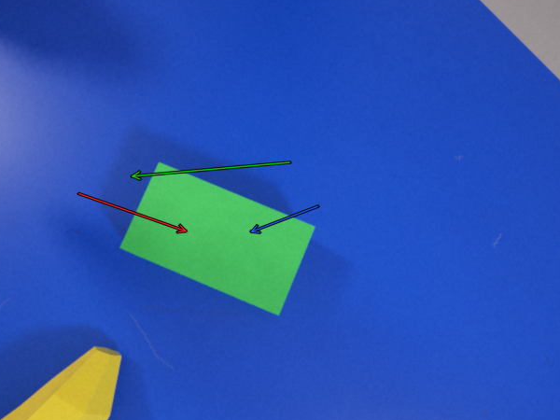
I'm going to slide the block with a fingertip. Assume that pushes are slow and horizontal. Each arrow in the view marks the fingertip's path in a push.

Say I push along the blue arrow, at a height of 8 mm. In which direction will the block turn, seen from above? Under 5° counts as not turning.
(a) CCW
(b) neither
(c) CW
c
